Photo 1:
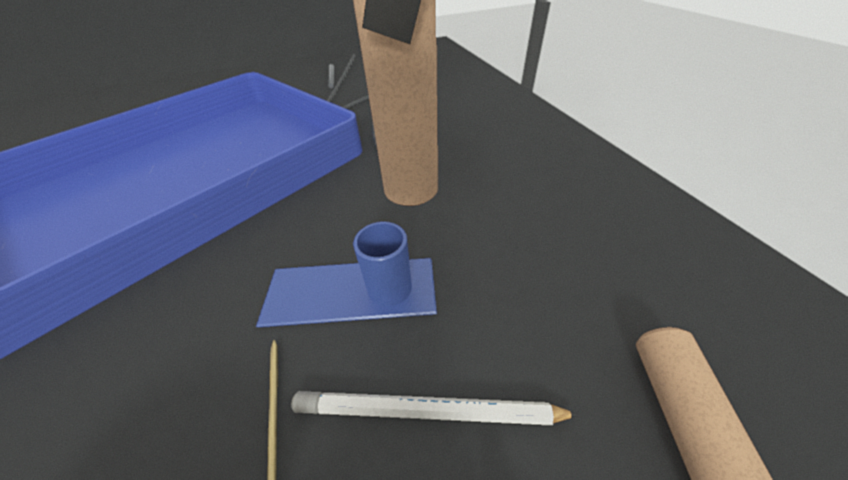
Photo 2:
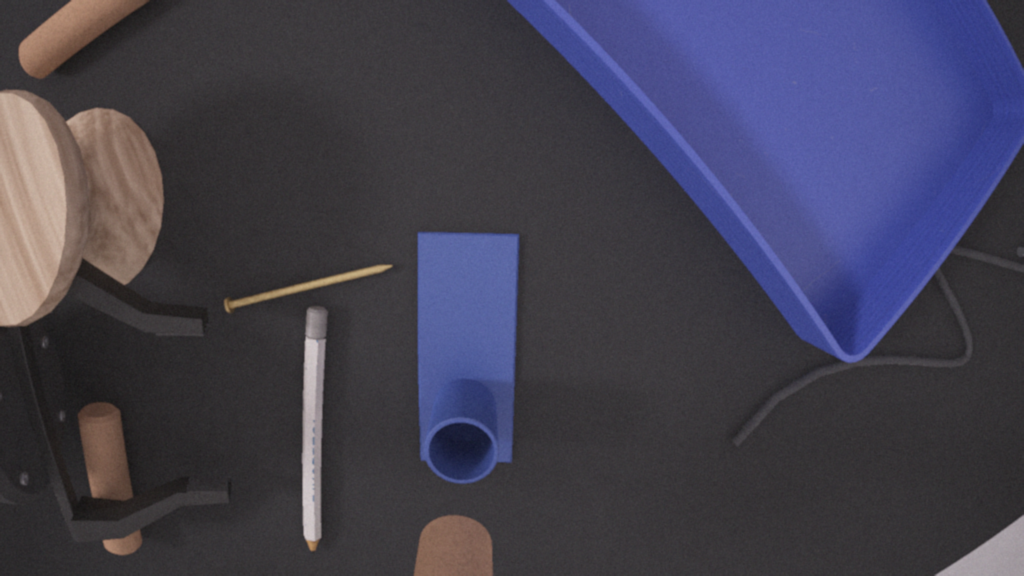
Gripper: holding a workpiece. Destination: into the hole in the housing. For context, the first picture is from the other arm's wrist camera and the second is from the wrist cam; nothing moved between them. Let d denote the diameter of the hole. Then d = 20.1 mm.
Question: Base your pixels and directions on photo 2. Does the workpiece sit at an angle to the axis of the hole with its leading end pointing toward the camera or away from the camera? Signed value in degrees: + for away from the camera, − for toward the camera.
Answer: 0

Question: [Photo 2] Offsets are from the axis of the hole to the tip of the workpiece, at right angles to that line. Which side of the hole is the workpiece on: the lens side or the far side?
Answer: the far side

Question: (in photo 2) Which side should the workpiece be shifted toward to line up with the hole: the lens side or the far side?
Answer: the lens side
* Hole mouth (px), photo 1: (380, 239)
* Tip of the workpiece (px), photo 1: (411, 192)
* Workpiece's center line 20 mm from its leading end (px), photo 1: (407, 143)
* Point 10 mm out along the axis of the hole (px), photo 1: (376, 222)
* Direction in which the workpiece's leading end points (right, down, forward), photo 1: [0.04, 0.69, 0.72]
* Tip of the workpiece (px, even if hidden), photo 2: (455, 540)
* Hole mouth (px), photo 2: (461, 452)
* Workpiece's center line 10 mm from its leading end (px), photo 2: (454, 562)
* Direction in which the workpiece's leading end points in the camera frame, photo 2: [-0.05, -0.18, 0.98]
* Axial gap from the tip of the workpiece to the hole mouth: 25.0 mm
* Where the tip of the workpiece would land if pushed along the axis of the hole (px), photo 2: (459, 494)
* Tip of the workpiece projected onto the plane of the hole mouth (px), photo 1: (415, 238)

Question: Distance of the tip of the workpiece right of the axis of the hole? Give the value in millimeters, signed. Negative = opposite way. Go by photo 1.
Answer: +15.1
